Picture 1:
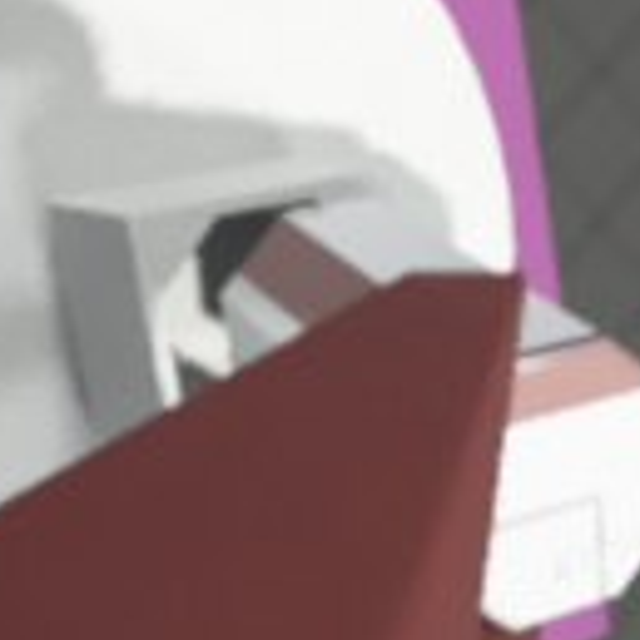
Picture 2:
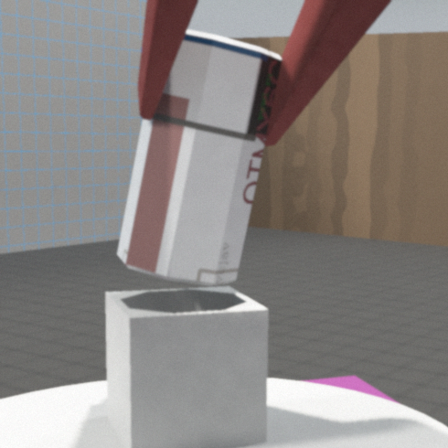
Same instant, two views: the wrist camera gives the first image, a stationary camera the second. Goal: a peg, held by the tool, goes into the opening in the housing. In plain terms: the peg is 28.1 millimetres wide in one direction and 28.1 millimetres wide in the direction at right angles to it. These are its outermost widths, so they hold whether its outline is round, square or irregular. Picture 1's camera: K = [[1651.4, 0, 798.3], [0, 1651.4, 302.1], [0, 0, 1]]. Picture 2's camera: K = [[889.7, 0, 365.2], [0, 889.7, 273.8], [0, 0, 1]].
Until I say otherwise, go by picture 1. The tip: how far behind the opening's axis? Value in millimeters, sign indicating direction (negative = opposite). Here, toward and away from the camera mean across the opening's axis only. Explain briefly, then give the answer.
Picture 1: tip at (338, 312), opening at (287, 321)
Picture 2: tip at (176, 270), opening at (184, 300)
Let g be the gap along the axis, d the offset away from picture 1's camera, and s the offset downward in picture 1
s ≈ -2.8 mm
In picture 1 it looks 5.5 mm out along the axis: 0.39 g + 0.92 d + 0.02 s = 5.5
In picture 2 it looks 7.5 mm out along the axis: 0.98 g + 0.19 d - 0.05 s = 7.5
Solving: g = 6.9 mm, d = 3.1 mm
So: 3.1
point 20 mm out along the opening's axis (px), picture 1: (354, 340)
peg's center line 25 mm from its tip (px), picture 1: (422, 378)
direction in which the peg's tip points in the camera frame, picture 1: [-0.59, -0.29, 0.76]
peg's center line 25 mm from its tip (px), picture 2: (195, 174)
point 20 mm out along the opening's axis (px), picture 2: (183, 221)
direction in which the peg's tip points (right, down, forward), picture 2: [-0.22, 0.96, 0.14]
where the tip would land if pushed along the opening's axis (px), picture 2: (176, 297)
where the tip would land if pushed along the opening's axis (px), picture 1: (315, 306)

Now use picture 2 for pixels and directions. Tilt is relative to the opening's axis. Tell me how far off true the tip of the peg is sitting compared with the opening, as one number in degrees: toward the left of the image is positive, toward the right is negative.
11°
